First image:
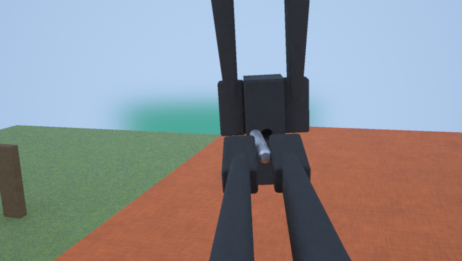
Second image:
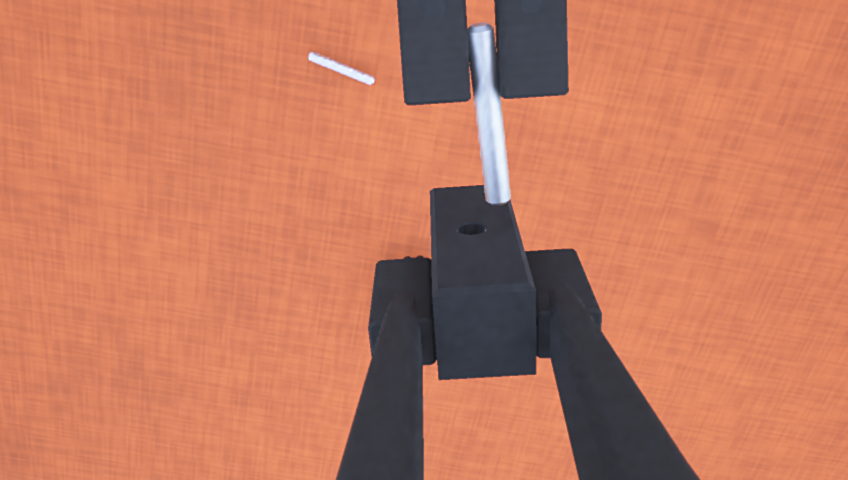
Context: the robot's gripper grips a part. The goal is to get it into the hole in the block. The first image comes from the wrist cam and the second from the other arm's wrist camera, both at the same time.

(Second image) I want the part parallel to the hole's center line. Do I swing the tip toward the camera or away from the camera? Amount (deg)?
2 degrees toward
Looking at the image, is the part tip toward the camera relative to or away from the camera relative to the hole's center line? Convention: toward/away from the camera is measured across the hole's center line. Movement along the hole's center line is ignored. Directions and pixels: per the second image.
toward
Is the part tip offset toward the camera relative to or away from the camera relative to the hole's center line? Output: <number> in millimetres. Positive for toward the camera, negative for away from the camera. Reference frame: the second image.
1.5
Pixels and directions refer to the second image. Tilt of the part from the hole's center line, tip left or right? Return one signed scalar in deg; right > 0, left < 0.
4
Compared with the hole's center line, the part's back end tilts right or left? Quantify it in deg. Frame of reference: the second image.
4 degrees left
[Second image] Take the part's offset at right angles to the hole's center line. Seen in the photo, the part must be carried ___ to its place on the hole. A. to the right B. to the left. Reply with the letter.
B
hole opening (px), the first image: (266, 134)
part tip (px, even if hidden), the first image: (255, 134)
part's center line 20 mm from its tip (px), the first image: (261, 148)
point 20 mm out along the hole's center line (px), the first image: (270, 149)
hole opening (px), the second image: (471, 228)
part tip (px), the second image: (498, 202)
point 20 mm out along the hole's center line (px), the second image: (466, 118)
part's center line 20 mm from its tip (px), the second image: (486, 89)
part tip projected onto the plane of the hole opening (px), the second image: (499, 230)
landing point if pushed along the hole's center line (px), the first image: (254, 131)
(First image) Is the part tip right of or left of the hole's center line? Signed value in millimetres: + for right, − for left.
-4.8
